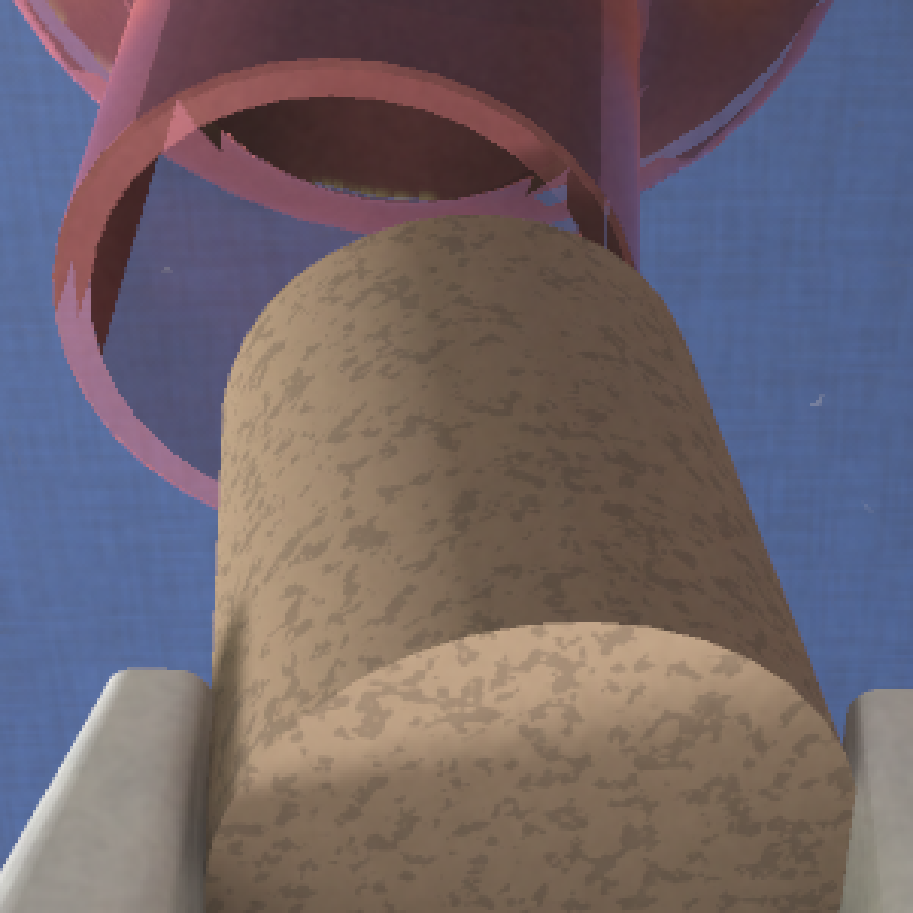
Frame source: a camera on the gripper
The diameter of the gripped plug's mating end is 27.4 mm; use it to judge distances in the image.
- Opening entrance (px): (349, 317)
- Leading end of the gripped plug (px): (463, 413)
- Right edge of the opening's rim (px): (600, 347)
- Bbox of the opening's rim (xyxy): [91, 96, 603, 516]
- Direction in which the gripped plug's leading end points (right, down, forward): [-0.22, -0.56, 0.80]
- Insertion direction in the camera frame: [-0.08, -0.57, 0.82]
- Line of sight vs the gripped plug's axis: 36°

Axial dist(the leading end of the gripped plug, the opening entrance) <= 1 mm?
No
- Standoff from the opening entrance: 6.2 mm
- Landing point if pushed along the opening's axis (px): (468, 349)
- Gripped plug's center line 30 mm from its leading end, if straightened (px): (430, 799)

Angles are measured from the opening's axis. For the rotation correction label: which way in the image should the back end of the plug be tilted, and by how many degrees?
Left, 8°

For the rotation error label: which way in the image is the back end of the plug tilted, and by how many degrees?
Right, 8°

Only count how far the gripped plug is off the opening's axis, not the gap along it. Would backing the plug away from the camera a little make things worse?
Yes

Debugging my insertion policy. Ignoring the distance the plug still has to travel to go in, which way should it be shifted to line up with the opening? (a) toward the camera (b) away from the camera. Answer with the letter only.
a
